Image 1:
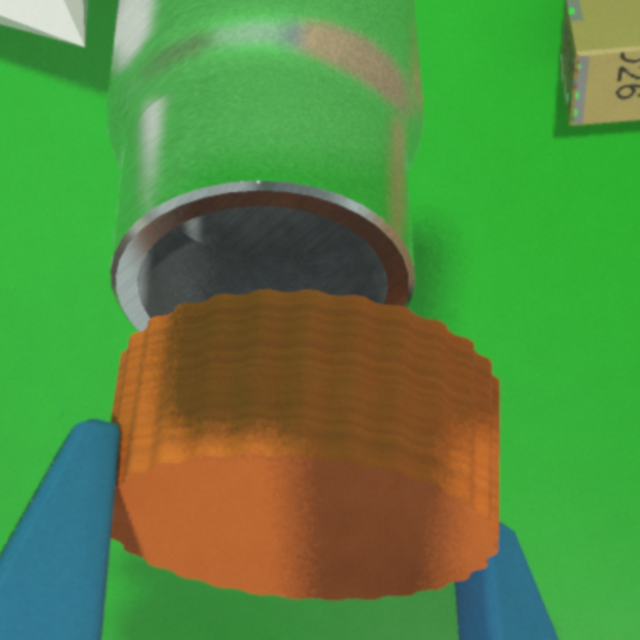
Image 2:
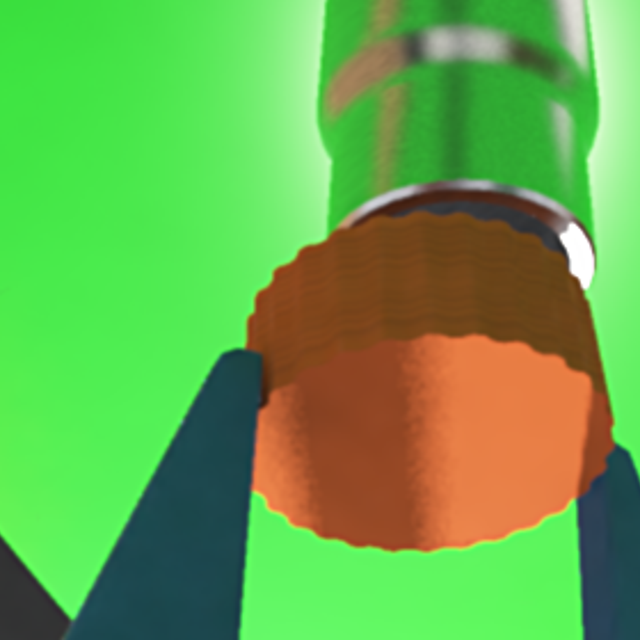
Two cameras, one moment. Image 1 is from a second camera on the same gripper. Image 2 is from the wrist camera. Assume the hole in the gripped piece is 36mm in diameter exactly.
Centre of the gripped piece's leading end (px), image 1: (307, 387)
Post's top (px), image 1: (262, 290)
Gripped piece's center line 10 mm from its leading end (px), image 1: (300, 469)
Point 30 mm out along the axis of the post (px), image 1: (258, 521)
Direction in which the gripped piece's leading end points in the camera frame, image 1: [0.10, -0.88, 0.47]
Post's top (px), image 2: (460, 272)
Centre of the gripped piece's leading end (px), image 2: (419, 337)
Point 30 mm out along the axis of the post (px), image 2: (462, 484)
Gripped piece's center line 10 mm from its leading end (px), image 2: (425, 403)
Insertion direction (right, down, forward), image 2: [0.03, -0.82, 0.58]
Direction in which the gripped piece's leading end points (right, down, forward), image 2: [-0.04, -0.73, 0.68]
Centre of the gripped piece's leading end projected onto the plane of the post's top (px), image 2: (420, 259)
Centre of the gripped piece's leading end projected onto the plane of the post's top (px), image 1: (306, 304)
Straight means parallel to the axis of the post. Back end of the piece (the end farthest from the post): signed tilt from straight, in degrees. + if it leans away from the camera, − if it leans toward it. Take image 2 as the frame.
-8°
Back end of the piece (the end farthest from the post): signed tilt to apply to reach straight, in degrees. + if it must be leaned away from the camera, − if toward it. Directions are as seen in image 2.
8°
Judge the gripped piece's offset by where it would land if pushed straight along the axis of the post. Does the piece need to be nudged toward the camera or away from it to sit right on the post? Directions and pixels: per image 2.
Away from it
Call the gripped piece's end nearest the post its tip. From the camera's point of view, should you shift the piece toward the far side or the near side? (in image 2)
The far side
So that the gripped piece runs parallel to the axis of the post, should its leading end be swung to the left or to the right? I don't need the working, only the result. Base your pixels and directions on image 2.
Right
